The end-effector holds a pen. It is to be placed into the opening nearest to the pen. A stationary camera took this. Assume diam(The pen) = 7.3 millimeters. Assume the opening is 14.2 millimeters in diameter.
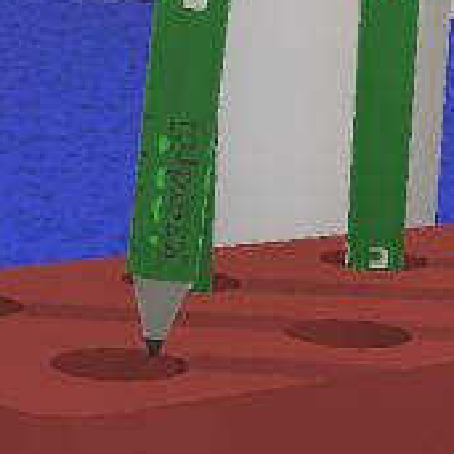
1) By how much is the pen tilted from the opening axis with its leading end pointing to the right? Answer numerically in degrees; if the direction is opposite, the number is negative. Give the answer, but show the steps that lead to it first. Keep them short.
Leading end at (152,357)
30 mm back along its center line: (185,62)
If it were straight, that would be at (160,59)
The difference has a component of 25.0 px to the right
At about 10.18 px/mm, that's 25.0 / 10.18 = 2.5 mm
Its rear end leans asin(2.5 / 30) = 5° that way, so its leading end points to the left
Final answer: -5
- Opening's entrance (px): (119,364)
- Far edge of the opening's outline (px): (120,348)
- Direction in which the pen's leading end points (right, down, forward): [-0.14, 0.93, 0.35]
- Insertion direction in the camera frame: [-0.05, 0.94, 0.34]
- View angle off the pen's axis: 76 degrees
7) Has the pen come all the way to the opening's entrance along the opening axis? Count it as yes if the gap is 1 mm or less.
Yes
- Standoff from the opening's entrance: 0.2 mm
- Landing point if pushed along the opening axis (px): (152,359)
